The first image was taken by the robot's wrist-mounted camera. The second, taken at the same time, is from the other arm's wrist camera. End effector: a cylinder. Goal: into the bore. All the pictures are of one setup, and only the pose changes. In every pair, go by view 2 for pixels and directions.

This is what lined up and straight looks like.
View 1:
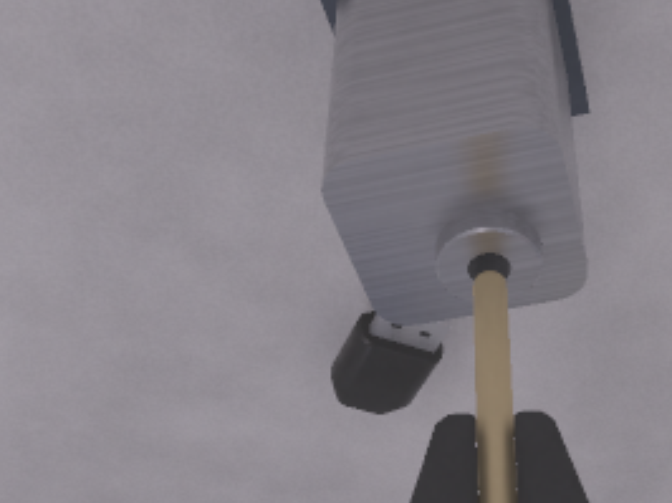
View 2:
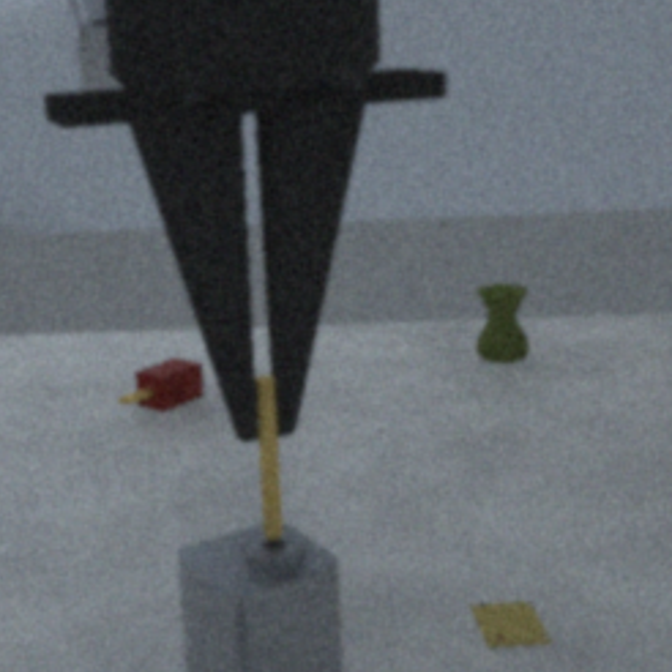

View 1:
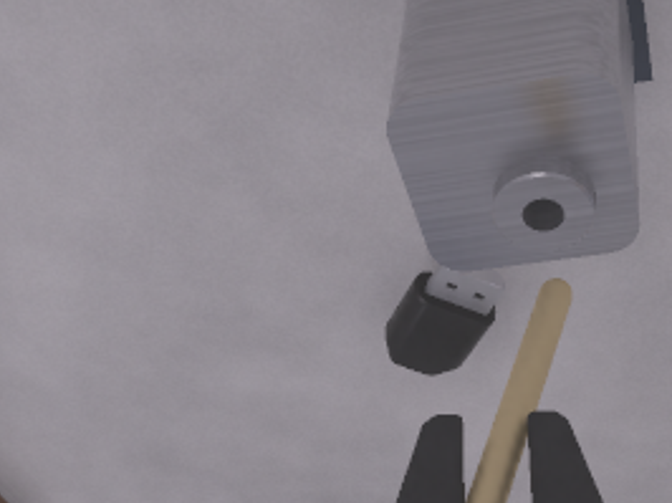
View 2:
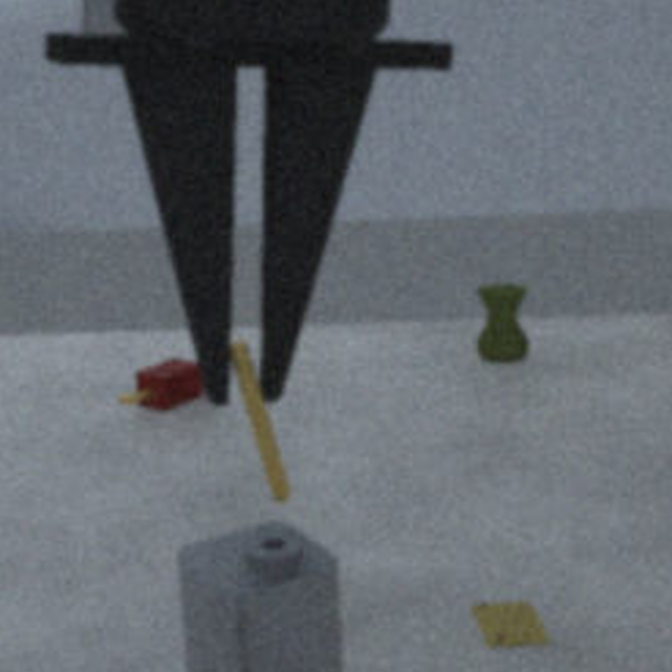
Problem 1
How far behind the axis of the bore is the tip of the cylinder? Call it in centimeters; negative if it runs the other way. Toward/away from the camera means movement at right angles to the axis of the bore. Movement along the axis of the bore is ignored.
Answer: -0.10
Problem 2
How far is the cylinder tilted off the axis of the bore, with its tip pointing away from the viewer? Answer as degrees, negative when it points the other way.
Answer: 2
